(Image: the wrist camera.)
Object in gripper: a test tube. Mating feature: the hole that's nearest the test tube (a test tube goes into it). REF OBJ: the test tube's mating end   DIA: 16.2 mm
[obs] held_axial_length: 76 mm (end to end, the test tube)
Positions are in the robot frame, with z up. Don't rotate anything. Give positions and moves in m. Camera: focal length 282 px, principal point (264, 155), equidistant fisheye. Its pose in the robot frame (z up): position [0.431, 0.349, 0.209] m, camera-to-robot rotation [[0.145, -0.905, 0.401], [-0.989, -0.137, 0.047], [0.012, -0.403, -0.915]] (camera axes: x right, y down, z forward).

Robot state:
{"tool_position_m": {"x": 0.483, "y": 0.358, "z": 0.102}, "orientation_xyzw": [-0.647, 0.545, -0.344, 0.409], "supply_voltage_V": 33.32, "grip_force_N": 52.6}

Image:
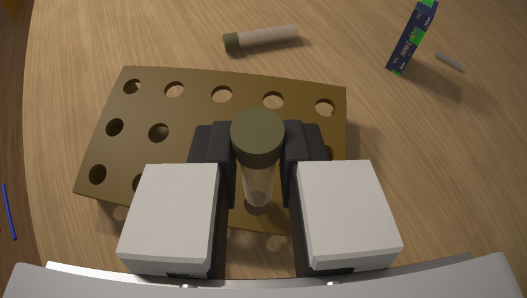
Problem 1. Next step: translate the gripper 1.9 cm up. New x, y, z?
{"x": 0.483, "y": 0.358, "z": 0.121}
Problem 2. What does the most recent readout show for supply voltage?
33.32 V
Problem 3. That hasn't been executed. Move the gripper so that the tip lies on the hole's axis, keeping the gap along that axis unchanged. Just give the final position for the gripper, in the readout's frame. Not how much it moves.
{"x": 0.480, "y": 0.359, "z": 0.102}
